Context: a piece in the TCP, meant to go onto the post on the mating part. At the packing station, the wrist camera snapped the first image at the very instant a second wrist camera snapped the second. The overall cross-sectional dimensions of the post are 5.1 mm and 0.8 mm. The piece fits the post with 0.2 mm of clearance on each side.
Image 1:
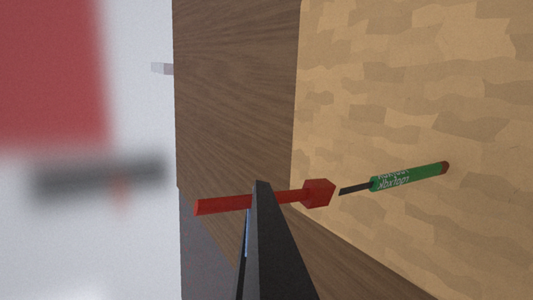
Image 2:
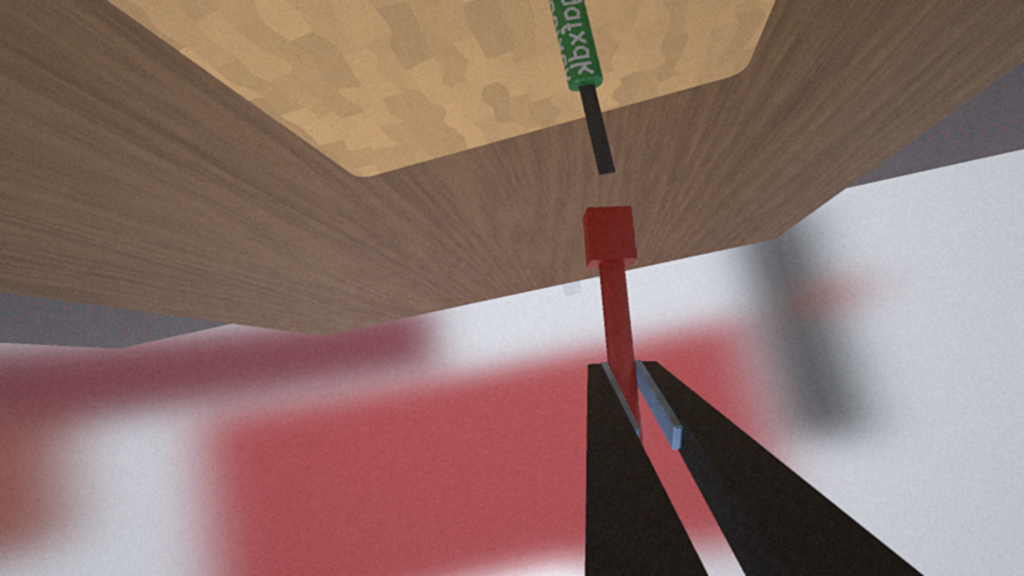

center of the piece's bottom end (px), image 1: (326, 191)
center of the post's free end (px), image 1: (339, 192)
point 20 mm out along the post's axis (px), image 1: (313, 198)
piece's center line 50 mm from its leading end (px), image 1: (251, 201)
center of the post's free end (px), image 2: (607, 173)
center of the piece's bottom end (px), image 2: (606, 211)
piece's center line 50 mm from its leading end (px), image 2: (623, 387)
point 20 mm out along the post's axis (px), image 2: (622, 238)
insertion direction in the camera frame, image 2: [-0.19, -0.97, 0.17]
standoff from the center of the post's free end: 11.6 mm
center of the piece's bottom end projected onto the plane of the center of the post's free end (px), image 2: (597, 174)
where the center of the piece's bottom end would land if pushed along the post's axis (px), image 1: (342, 188)

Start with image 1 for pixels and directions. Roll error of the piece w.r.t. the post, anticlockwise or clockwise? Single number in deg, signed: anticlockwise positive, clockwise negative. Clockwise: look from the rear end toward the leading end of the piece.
0

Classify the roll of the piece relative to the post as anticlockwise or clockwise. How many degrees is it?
0°

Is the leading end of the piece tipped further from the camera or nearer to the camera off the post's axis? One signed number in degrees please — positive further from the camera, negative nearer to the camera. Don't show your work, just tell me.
7

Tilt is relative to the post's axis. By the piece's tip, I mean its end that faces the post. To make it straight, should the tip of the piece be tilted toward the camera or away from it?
The tip should be tilted 7° toward the camera.

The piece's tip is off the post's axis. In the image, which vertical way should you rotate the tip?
Up

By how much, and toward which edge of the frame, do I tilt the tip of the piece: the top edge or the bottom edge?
4° toward the top edge
